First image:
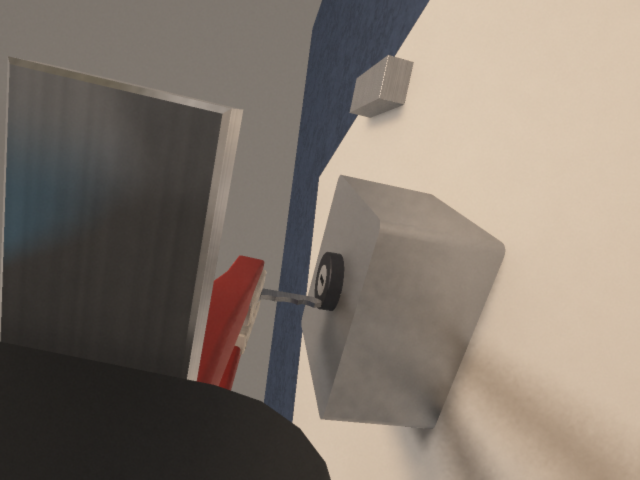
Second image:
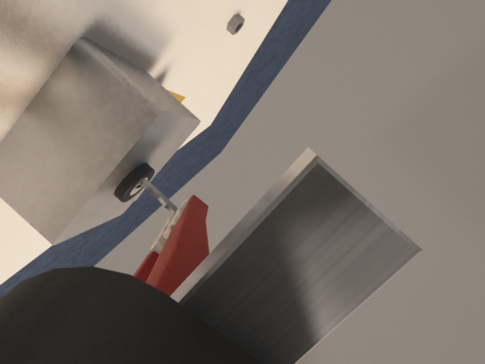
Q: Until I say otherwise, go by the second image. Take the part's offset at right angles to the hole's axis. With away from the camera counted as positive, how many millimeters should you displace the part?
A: 9.9 mm

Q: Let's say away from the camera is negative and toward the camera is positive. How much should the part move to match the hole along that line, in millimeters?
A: -9.9 mm

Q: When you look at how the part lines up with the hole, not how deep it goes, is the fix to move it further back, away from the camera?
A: Yes

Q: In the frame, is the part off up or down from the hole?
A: up

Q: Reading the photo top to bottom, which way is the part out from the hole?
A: Toward the top
